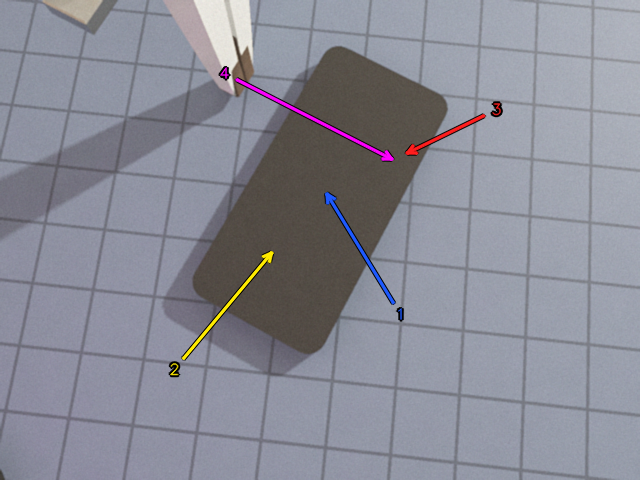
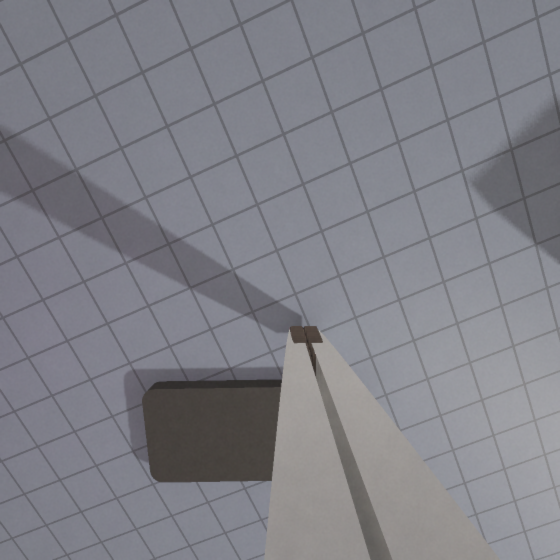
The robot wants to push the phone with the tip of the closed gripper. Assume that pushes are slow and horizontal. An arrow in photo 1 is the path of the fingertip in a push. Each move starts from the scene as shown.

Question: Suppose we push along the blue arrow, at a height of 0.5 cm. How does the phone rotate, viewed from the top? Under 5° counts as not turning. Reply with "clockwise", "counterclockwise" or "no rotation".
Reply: no rotation

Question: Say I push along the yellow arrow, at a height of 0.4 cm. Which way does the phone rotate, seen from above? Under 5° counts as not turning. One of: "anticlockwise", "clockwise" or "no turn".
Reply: no turn

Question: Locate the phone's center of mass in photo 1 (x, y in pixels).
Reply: (324, 193)
